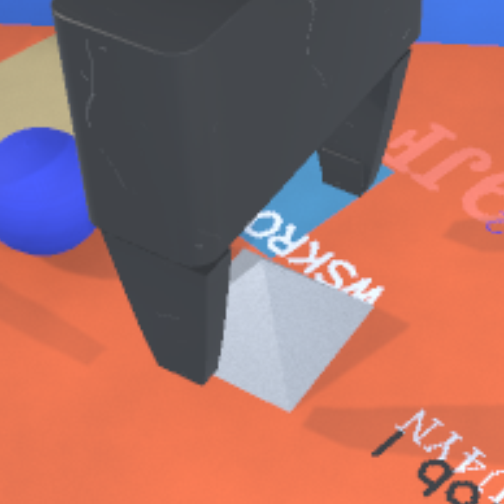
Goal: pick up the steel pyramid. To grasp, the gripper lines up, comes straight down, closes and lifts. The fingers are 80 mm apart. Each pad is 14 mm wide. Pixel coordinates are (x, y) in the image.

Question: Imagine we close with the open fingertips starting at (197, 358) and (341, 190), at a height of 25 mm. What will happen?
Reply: It slips out of the fingers as they lift.
